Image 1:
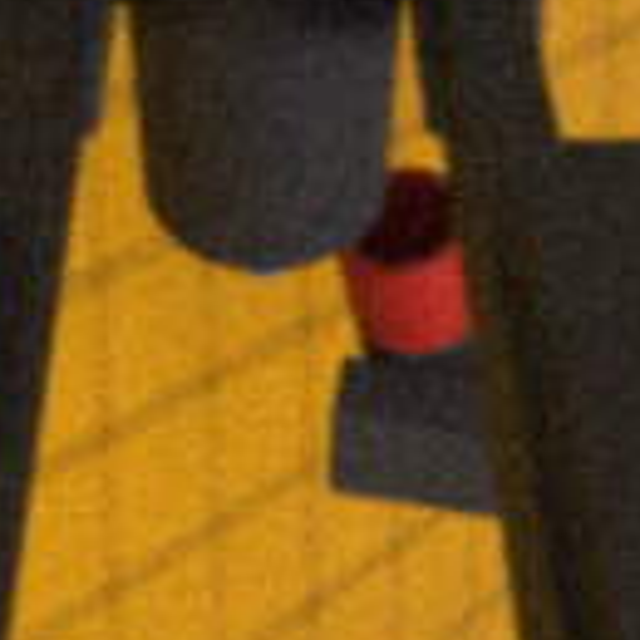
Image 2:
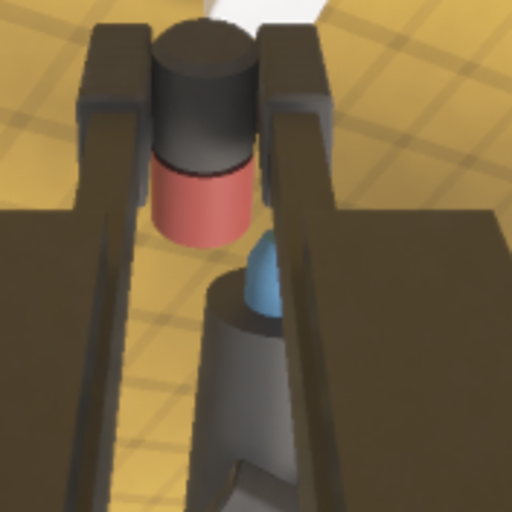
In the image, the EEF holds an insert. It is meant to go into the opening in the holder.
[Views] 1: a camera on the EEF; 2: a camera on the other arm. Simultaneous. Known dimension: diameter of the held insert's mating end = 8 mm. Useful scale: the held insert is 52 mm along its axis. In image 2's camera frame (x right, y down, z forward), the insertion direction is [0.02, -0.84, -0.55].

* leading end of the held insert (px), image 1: (264, 252)
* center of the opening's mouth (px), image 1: (399, 219)
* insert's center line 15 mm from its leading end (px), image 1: (264, 121)
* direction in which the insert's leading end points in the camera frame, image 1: [0.00, 0.69, 0.72]
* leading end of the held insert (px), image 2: (281, 236)
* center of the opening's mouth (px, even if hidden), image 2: (201, 218)
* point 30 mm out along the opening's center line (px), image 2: (196, 405)
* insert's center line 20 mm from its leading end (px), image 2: (268, 373)
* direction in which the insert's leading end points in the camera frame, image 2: [0.06, -0.92, -0.38]
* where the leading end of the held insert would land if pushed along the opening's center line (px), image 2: (285, 180)
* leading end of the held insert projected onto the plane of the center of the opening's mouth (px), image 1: (285, 319)

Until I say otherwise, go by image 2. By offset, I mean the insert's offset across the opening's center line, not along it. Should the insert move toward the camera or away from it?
toward

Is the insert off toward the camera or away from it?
away

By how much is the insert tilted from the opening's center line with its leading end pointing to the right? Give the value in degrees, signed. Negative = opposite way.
2

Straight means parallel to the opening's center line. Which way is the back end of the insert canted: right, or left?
It's canted left.

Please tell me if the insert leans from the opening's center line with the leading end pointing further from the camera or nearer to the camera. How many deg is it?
11 degrees further

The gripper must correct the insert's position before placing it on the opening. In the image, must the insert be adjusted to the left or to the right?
To the left

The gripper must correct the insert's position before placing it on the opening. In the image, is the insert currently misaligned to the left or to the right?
To the right
